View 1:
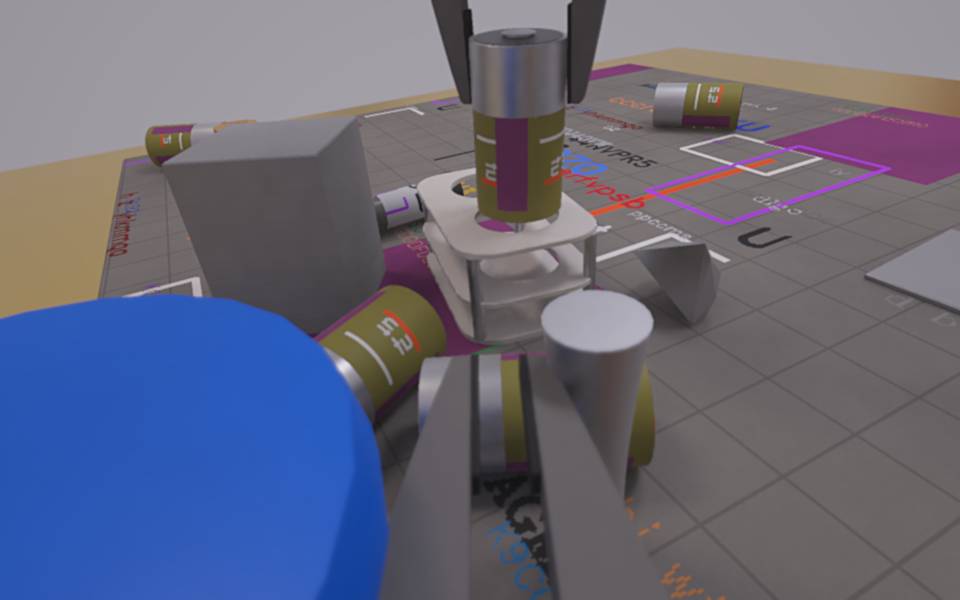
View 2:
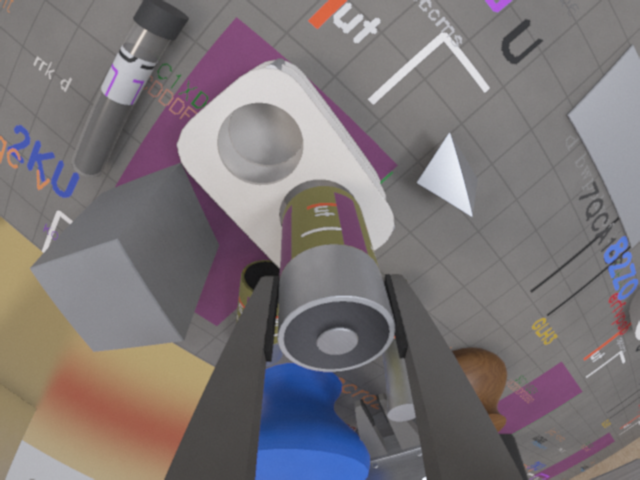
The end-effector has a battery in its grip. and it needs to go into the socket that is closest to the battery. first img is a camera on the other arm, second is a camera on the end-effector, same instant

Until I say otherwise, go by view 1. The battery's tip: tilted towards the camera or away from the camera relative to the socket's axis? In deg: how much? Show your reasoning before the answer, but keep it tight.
Tip at [519, 204]
50 mm back along its center line: [518, 70]
If it were straight, that would be at [513, 69]
The difference has a component of 1.4 px towards the camera
At about 0.52 px/mm, that's 1.4 / 0.52 = 2.7 mm
Its back end leans asin(2.7 / 50) = 3° that way, so its tip points away from the camera
Final answer: 3° away
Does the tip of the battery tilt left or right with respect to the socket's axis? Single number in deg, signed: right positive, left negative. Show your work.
Tip at [519, 204]
50 mm back along its center line: [518, 70]
If it were straight, that would be at [513, 69]
The difference has a component of 5.2 px right
At about 2.91 px/mm, that's 5.2 / 2.91 = 1.8 mm
Its back end leans asin(1.8 / 50) = 2° that way, so its tip points left
Final answer: -2
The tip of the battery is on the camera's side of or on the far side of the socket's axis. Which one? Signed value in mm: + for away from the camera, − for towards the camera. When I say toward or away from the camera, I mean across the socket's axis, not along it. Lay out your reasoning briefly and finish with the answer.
View 1: tip at [519, 204], socket at [516, 214]
View 2: tip at [322, 221], socket at [319, 216]
Let g be the gap along the axis, d the offset away from view 1's camera, and s the offset to the right in view 1
s ≈ 1.2 mm
In view 1 it looks 3.8 mm out along the axis: 0.92 g + 0.39 d = 3.8
In view 2 it looks 2.2 mm out along the axis: 0.49 g - 0.84 d - 0.24 s = 2.2
Solving: g = 4.3 mm, d = -0.4 mm
Final answer: -0.4
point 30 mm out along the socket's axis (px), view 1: [512, 139]
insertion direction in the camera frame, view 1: [0.08, 0.85, 0.52]
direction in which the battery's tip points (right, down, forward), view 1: [0.05, 0.82, 0.57]
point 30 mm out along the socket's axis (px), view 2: [320, 258]
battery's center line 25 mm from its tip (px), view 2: [327, 259]
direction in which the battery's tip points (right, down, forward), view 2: [-0.06, -0.57, 0.82]
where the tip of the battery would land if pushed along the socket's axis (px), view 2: [322, 216]
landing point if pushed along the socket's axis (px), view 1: [519, 214]
